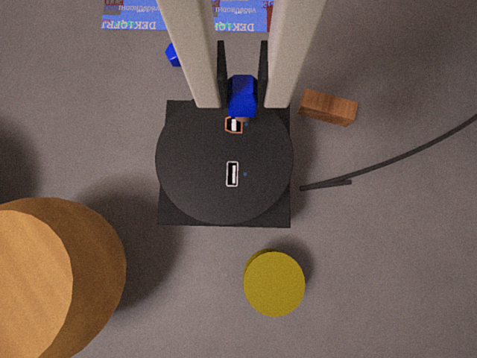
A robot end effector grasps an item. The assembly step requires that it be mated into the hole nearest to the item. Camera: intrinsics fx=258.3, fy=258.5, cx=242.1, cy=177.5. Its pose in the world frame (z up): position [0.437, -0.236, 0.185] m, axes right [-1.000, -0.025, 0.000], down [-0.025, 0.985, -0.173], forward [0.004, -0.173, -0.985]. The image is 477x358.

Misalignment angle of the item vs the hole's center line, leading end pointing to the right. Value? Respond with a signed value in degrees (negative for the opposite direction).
-1

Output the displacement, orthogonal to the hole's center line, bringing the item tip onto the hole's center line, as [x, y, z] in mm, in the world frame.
[4.4, 3.0, 0.0]

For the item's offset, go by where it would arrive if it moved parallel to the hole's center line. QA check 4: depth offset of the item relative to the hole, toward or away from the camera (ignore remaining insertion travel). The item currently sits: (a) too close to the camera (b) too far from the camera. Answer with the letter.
b

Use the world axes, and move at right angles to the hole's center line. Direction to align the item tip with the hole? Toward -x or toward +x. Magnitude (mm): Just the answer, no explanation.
4.4 mm +x

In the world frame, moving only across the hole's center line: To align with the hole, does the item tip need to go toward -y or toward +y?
+y

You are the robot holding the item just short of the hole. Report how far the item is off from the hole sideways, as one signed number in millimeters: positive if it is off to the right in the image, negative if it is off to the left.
+4.6 mm

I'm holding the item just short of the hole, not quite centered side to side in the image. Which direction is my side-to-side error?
Rightward.

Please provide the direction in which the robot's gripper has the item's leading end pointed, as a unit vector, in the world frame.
[0.01, 0.01, -1.00]
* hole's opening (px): (233, 124)
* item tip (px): (242, 114)
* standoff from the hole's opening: 5.9 mm
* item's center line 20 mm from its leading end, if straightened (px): (241, 96)
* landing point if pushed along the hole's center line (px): (242, 119)
